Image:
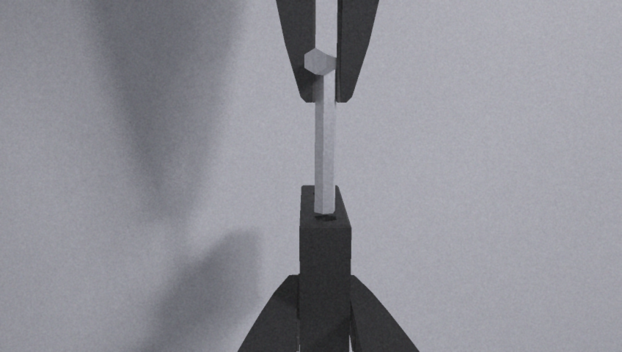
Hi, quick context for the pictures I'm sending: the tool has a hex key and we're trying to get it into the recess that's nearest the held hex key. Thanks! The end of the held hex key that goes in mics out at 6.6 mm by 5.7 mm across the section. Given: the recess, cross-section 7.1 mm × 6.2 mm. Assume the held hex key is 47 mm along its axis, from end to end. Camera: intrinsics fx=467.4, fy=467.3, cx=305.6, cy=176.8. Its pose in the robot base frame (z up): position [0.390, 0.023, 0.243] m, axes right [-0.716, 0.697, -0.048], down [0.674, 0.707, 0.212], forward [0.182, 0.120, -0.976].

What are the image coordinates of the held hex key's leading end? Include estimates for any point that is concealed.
(324, 212)
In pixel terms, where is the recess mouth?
(325, 218)
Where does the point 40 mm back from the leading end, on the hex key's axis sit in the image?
(326, 77)
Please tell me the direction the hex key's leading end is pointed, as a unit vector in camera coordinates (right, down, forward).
[0.00, 0.98, 0.19]
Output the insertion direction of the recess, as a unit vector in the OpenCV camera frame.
[0.00, 0.98, 0.19]
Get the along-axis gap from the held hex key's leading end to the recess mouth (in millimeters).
1 mm
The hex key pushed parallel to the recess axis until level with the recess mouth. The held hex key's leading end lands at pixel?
(324, 217)
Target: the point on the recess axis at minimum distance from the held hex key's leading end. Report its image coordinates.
(325, 213)
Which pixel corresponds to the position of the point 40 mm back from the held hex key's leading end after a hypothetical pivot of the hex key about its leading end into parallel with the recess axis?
(325, 77)
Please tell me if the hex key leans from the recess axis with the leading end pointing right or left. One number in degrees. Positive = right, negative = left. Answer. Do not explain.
0
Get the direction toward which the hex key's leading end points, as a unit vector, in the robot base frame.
[0.70, 0.72, 0.02]
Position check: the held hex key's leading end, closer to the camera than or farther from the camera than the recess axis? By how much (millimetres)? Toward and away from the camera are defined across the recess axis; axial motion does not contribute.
farther, 1 mm
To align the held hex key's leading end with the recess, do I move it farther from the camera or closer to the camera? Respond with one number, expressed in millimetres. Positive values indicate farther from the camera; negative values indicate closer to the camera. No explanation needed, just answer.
-1
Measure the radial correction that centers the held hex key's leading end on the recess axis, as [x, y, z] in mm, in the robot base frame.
[-0.3, 0.2, 1.0]
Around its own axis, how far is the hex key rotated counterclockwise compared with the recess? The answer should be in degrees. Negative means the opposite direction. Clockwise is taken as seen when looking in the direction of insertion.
-13
